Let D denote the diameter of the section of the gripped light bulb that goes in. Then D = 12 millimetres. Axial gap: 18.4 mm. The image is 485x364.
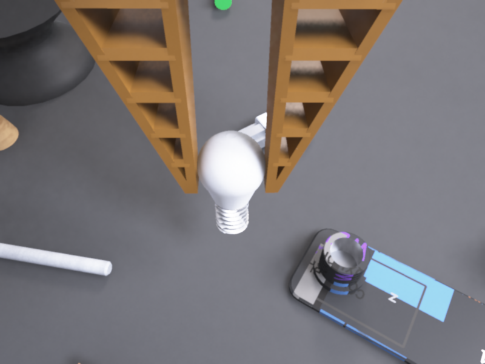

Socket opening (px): [346, 252]
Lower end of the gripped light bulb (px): [231, 223]
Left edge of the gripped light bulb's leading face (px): [216, 221]
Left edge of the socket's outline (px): [330, 249]
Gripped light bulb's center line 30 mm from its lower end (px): [231, 154]
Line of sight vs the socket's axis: 28°
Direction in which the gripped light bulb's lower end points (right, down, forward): [-0.01, 0.79, 0.61]
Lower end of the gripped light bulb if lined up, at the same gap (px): [356, 229]
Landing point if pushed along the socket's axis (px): [233, 246]
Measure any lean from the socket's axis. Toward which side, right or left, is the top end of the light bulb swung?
left
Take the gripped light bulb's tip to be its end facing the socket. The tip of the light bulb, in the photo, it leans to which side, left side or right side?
right
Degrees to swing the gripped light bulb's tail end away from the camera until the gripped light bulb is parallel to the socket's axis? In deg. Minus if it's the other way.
-17
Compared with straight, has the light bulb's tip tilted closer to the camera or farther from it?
Closer to the camera.
